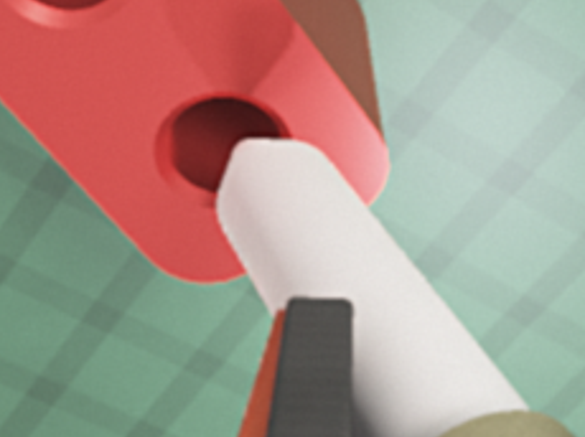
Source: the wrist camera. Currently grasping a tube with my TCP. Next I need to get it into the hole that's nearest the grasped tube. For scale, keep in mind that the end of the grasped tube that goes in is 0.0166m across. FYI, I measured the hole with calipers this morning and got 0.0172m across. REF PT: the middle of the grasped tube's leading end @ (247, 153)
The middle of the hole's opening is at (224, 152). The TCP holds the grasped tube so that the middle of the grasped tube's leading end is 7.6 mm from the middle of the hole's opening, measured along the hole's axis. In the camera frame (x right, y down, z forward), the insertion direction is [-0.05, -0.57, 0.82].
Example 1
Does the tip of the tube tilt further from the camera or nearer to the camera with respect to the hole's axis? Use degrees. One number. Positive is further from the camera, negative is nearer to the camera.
8.7

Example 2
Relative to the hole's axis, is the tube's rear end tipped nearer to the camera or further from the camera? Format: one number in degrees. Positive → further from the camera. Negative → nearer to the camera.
-8.7

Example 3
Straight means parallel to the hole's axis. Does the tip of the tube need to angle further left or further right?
Further right

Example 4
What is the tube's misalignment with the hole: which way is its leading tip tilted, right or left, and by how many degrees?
Left, 15.8 degrees

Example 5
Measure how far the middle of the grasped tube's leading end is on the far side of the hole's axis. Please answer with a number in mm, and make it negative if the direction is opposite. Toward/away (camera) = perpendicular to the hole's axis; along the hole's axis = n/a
-4.8

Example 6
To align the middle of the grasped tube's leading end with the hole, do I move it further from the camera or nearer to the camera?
further

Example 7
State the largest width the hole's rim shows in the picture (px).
117

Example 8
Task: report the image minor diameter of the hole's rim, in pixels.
98

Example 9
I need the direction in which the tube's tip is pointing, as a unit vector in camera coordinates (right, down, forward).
[-0.33, -0.43, 0.84]

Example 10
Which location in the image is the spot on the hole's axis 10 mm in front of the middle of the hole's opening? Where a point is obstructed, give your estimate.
(223, 190)

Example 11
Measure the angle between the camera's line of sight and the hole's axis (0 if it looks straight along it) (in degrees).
32.7

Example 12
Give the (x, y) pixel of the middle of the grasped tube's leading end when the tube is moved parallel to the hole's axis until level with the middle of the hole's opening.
(247, 125)

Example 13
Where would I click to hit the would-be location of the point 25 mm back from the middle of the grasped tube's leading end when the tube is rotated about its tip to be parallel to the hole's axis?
(246, 261)

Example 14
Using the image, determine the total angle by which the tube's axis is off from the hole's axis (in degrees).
18.0
